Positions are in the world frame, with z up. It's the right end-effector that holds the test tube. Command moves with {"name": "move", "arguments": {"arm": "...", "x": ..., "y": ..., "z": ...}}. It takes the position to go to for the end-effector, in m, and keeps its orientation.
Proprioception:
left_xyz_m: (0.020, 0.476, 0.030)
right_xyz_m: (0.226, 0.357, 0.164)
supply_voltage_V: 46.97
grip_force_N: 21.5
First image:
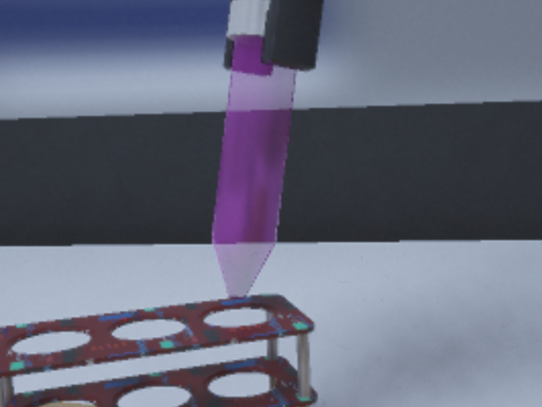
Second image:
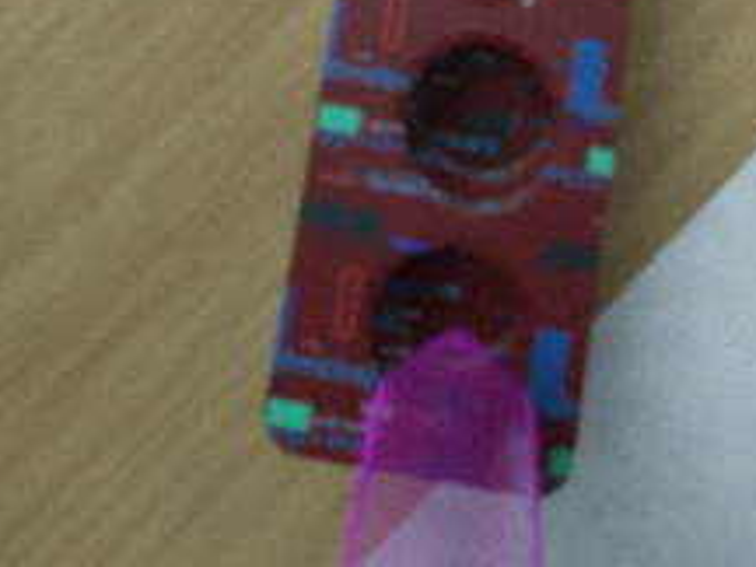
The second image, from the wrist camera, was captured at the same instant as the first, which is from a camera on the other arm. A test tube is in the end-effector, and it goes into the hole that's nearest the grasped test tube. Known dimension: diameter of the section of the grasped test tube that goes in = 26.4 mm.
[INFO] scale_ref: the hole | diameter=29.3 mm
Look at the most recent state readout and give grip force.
21.5 N
